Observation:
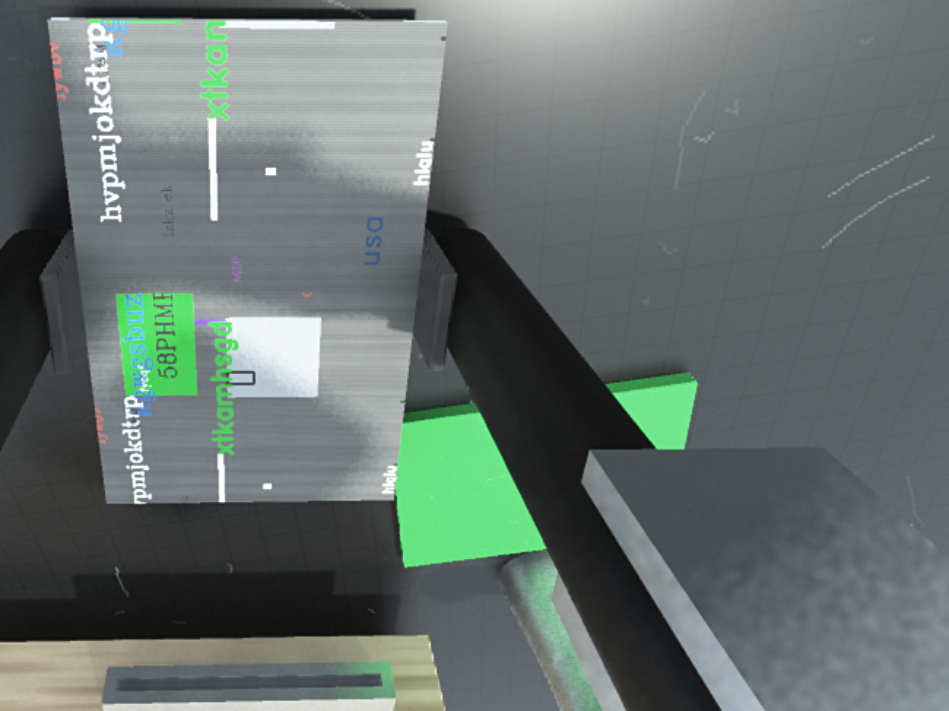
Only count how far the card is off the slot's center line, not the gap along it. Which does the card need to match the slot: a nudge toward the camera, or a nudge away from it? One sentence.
It needs a nudge toward the camera.
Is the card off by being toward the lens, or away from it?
Away from the lens, 9.9 mm.
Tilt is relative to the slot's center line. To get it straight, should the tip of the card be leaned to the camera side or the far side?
Lean it 6° to the far side.
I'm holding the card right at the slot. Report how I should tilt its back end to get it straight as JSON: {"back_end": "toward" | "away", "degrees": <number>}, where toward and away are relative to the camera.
{"back_end": "toward", "degrees": 6}
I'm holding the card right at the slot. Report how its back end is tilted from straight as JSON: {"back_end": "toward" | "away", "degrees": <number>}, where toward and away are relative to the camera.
{"back_end": "away", "degrees": 6}
